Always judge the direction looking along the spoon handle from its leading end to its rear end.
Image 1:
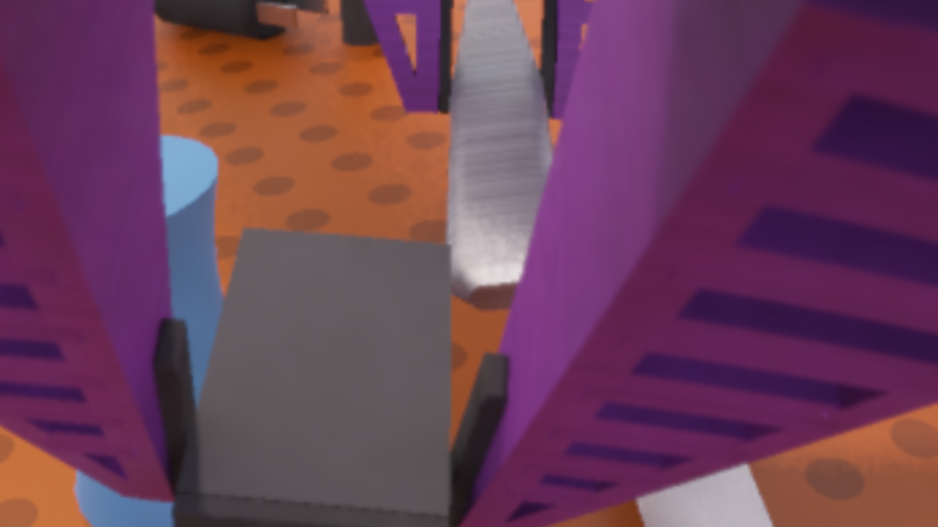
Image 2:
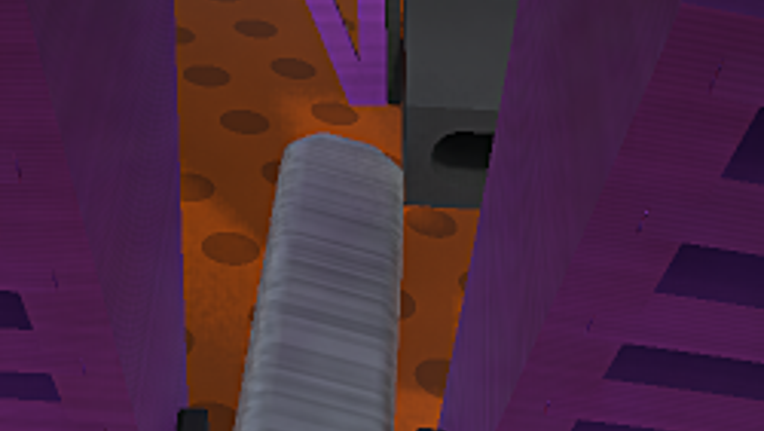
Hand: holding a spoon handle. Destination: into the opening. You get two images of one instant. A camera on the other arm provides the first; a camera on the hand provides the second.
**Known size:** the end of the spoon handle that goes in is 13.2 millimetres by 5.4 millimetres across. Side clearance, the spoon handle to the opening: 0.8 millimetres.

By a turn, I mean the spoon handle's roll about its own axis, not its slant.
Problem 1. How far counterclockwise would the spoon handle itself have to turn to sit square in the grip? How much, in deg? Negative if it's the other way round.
-11.5
